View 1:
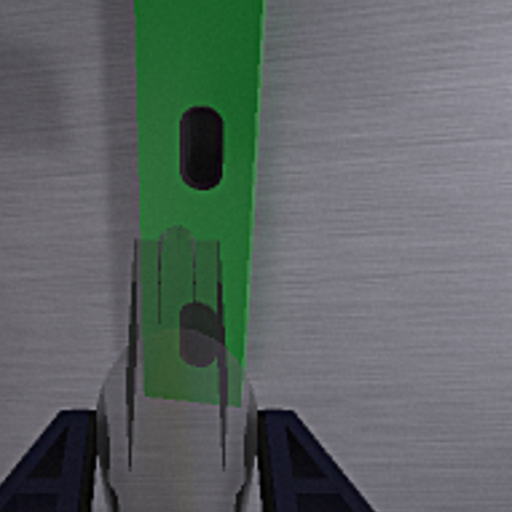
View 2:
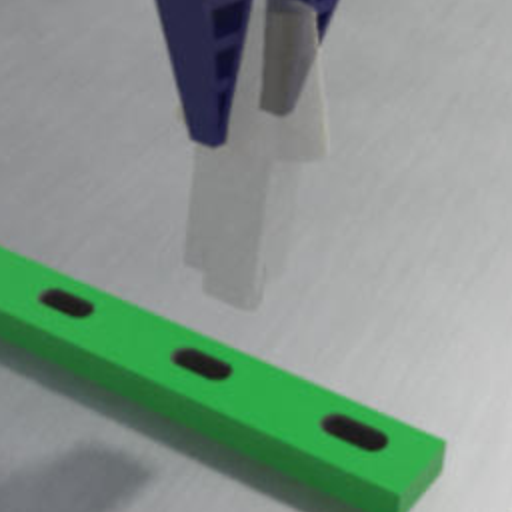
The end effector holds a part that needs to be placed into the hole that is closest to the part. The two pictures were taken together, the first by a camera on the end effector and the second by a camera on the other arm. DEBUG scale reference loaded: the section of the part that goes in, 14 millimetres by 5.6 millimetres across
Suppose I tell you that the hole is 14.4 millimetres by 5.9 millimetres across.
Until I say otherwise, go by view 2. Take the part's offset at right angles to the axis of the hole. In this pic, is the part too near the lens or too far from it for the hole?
Too near
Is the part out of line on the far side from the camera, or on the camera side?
On the camera side, 5.3 mm.
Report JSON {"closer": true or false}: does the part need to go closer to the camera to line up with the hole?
{"closer": false}
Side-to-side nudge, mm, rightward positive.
-6.5 mm
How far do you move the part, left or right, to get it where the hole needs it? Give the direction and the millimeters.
6.5 mm left
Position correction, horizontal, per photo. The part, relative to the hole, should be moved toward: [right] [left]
Left
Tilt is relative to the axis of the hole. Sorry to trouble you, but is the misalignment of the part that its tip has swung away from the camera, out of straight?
No
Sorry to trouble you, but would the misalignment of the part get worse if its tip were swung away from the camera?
No
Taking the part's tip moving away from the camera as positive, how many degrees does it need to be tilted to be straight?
7°
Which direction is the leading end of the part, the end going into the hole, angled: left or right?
left
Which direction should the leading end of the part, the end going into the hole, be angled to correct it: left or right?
right
